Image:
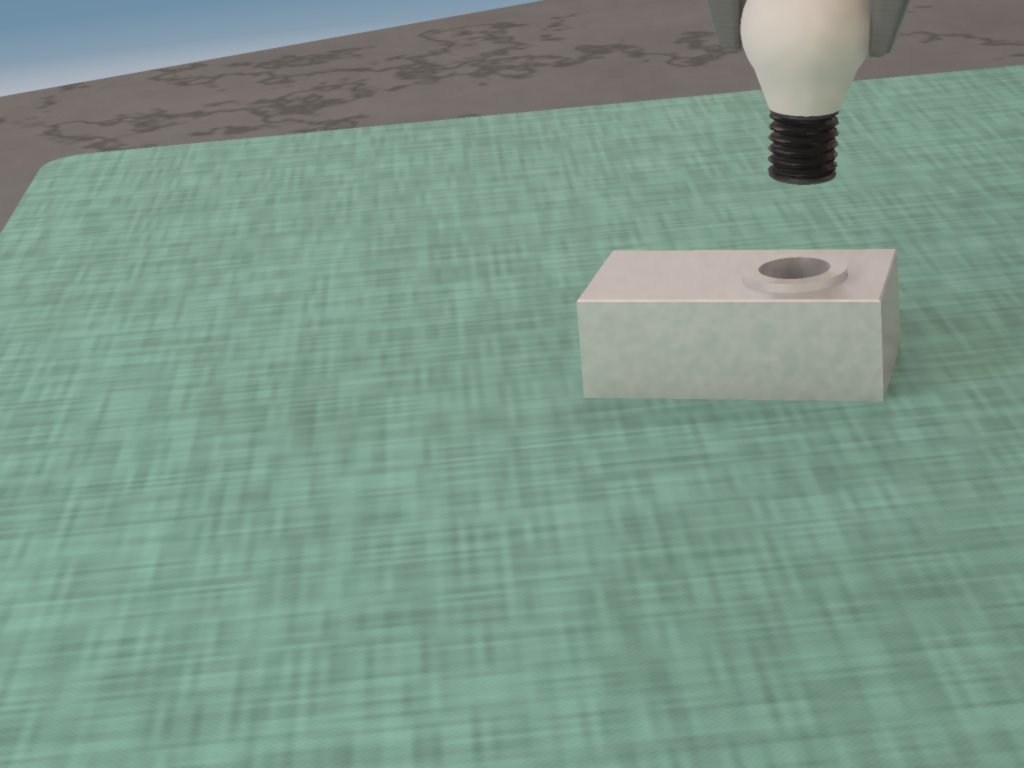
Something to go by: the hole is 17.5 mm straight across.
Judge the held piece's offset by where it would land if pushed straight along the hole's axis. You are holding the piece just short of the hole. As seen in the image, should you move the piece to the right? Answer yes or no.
No
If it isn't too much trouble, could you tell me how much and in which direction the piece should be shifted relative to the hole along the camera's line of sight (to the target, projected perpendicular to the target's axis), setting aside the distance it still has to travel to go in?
4.6 mm toward the camera
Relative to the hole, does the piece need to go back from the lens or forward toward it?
Forward toward the lens, 4.6 mm.
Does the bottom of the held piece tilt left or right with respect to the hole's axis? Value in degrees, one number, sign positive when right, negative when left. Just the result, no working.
-4
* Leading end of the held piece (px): (802, 175)
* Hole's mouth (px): (794, 267)
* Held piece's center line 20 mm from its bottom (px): (804, 95)
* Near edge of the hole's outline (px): (794, 278)
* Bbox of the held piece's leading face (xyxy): [770, 167, 834, 184]
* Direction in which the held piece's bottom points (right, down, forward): [0.02, 0.93, 0.37]
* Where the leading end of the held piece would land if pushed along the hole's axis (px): (805, 261)
